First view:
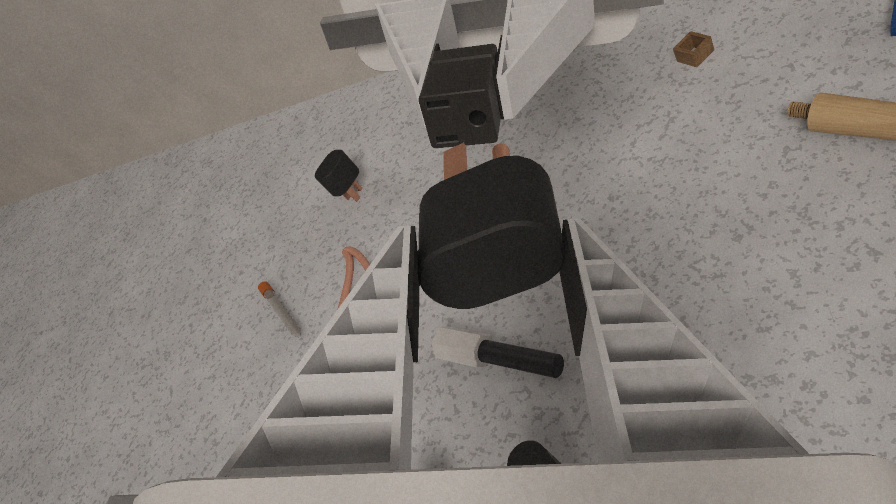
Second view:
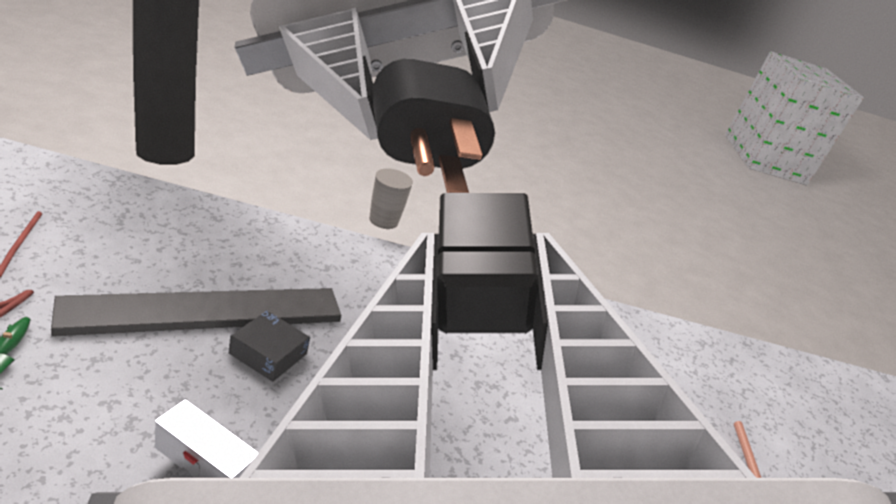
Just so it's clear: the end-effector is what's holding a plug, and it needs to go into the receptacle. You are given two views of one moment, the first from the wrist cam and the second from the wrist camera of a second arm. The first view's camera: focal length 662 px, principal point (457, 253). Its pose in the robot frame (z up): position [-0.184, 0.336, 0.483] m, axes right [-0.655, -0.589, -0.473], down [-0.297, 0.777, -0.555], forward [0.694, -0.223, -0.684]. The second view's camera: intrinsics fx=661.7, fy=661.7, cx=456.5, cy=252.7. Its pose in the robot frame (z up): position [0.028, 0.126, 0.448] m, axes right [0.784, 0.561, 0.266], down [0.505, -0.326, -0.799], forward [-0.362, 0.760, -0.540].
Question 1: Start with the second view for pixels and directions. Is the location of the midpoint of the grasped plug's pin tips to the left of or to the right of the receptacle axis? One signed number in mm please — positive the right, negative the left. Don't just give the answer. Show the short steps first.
Tip at (446, 173), receptacle at (483, 222)
Gap along the axis ≈ 20.5 mm
Pushed straight in, it lands at (445, 221)
Its miss has a component of 37.3 px to the left
Scale that way ≈ 3.97 px/mm
Offset = 37.3 / 3.97 = 9.4 mm
=> -9.4

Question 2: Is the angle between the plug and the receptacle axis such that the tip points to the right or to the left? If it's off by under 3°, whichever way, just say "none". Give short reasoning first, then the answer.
Tip at (446, 173)
30 mm back along its center line: (432, 116)
If it were straight, that would be at (447, 115)
The difference has a component of 15.1 px to the left
At about 3.25 px/mm, that's 15.1 / 3.25 = 4.6 mm
Its back end leans asin(4.6 / 30) = 9° that way, so its tip points to the right
=> right

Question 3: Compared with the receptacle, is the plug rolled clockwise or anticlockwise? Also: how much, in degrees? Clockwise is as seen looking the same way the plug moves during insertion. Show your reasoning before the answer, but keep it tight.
Across its tip, its midline runs from (417, 169) to (474, 176)
Matched to the receptacle, that would run from (416, 175) to (475, 170)
So it's rolled about 15° anticlockwise
=> anticlockwise, 15°

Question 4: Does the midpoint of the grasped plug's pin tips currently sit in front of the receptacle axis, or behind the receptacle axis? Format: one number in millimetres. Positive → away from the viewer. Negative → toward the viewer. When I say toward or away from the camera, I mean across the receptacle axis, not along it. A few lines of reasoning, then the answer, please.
The second view: tip at (446, 173), receptacle at (483, 222)
The first view: tip at (481, 157), receptacle at (458, 120)
Let g be the gap along the axis, d the offset away from the second view's camera, and s the offset to the right in the second view
s ≈ -9.4 mm
In the second view it looks 13.9 mm out along the axis: 0.65 g - 0.76 d - 0.03 s = 13.9
In the first view it looks 8.5 mm out along the axis: 0.57 g + 0.77 d + 0.31 s = 8.5
Solving: g = 20.5 mm, d = -0.4 mm
=> -0.4
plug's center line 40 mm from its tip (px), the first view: (489, 256)
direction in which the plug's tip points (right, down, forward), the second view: [0.16, 0.67, -0.73]
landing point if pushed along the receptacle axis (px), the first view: (488, 116)

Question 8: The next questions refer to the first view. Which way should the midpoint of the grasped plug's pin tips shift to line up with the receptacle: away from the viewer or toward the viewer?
away

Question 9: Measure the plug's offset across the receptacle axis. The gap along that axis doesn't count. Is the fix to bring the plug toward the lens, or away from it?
Away from the lens, 3.5 mm.
